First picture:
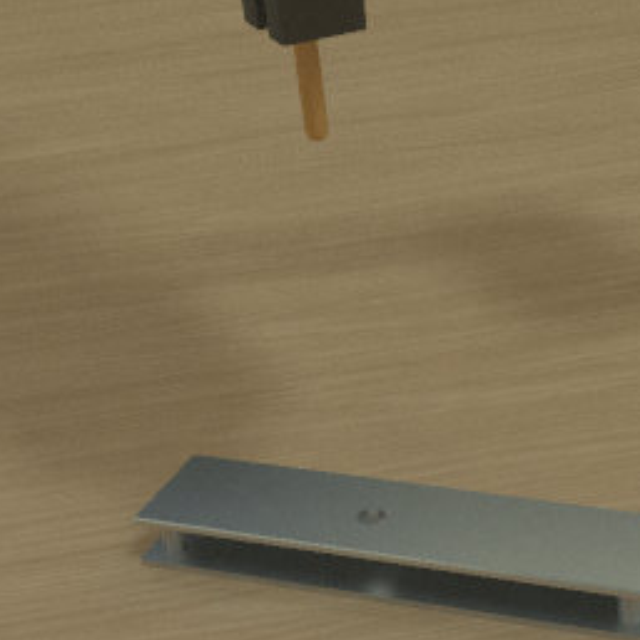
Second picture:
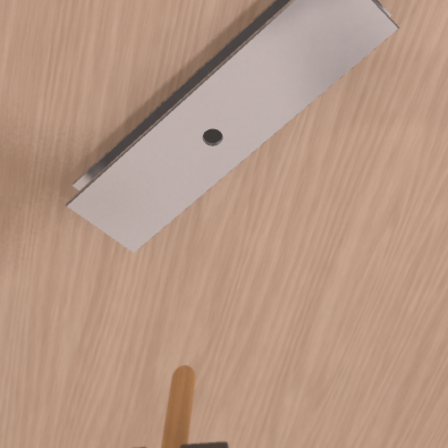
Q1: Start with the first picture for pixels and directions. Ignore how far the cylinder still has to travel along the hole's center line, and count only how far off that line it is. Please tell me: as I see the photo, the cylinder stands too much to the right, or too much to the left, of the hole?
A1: Too much to the left
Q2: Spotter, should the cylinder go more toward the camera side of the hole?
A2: Yes
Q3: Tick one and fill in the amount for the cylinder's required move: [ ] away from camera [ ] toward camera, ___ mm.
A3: Toward camera, 2.8 mm
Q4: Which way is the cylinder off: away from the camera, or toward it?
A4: away
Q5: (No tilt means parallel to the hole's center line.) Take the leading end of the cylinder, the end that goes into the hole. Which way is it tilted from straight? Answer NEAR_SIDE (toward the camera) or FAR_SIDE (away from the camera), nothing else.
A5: NEAR_SIDE
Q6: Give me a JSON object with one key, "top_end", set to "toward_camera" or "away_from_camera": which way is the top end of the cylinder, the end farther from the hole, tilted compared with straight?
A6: {"top_end": "away_from_camera"}
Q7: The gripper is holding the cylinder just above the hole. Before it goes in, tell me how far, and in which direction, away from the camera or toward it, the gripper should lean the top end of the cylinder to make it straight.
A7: 3 degrees, toward the camera
